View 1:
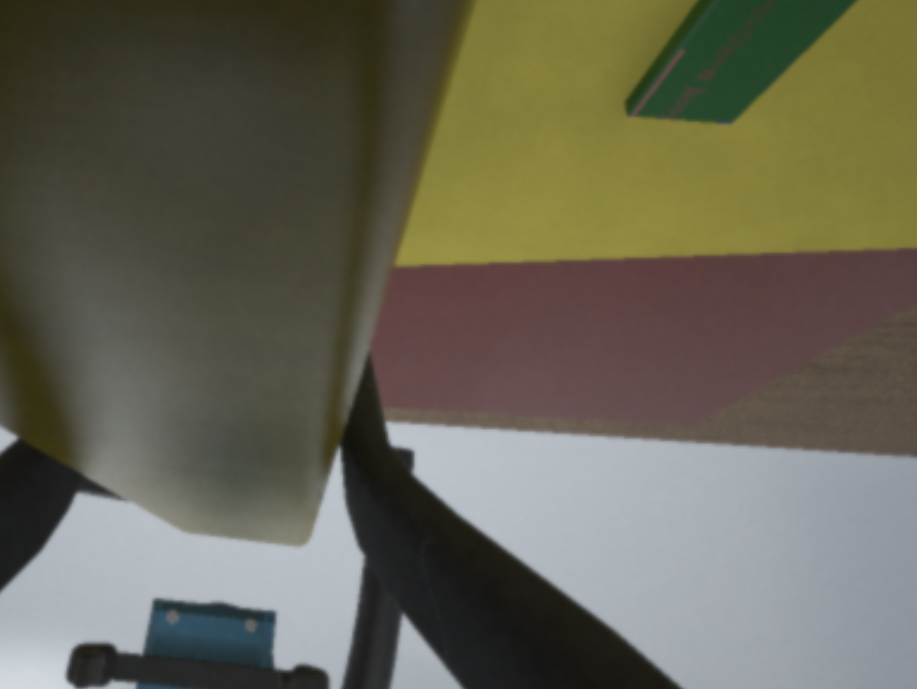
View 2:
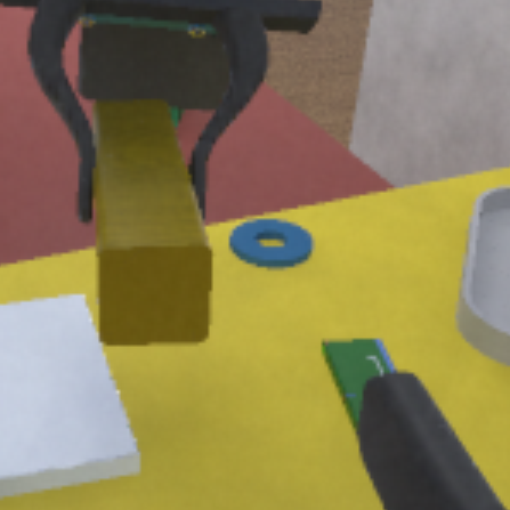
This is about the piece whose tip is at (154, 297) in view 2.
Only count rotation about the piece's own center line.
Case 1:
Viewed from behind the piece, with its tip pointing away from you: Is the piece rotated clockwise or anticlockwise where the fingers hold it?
Clockwise
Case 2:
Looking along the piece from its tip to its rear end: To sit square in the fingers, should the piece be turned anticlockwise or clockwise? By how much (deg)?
Clockwise, 7°
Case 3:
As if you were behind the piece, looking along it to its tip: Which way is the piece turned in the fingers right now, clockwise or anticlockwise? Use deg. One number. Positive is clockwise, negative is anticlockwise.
7
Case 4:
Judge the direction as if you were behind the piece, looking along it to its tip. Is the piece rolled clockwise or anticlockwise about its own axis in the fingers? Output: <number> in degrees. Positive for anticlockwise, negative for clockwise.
-7
